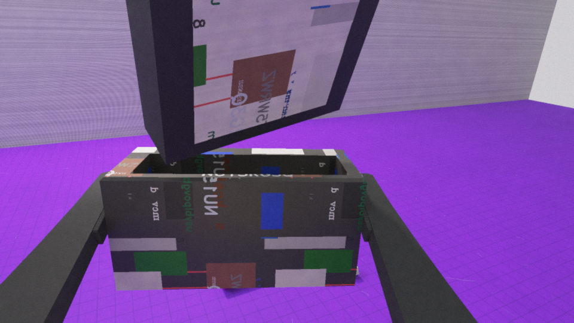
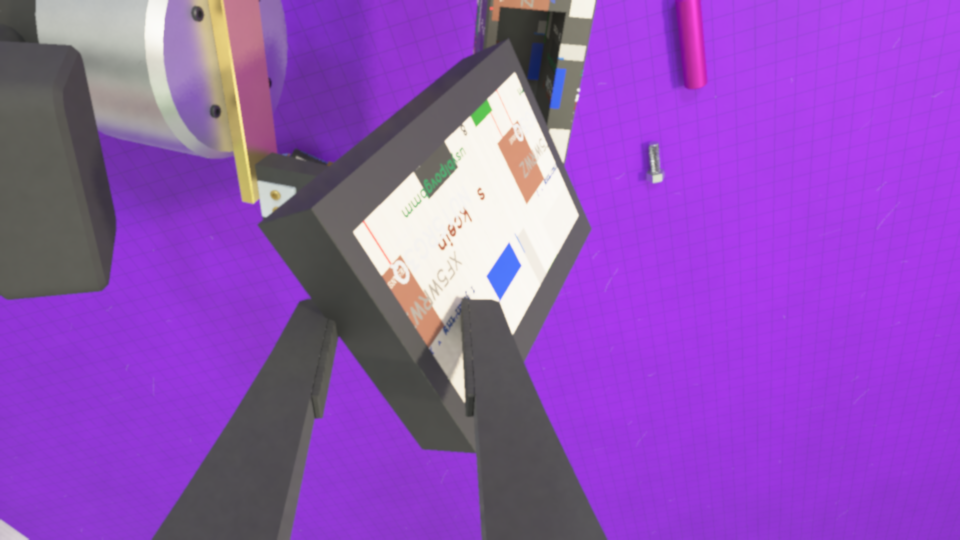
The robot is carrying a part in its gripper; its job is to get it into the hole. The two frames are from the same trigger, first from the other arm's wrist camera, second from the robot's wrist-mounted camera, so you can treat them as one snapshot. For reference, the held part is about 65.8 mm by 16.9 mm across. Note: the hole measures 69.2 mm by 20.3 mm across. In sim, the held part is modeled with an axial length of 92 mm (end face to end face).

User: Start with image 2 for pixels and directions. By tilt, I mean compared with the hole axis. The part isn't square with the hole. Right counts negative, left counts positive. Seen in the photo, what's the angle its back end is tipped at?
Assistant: 28°

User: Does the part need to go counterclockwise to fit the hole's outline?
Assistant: No

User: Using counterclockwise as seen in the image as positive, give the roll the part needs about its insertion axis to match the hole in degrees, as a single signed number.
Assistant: -33

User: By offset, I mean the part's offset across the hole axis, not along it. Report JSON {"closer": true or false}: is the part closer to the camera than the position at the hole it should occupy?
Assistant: {"closer": false}

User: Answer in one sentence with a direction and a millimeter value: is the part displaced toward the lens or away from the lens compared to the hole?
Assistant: It is displaced 3.6 mm away from the lens.

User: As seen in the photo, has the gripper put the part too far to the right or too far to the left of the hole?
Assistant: It has put it too far to the right.

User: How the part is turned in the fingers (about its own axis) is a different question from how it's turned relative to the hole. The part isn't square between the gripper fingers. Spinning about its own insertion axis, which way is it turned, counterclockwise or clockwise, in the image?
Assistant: counterclockwise
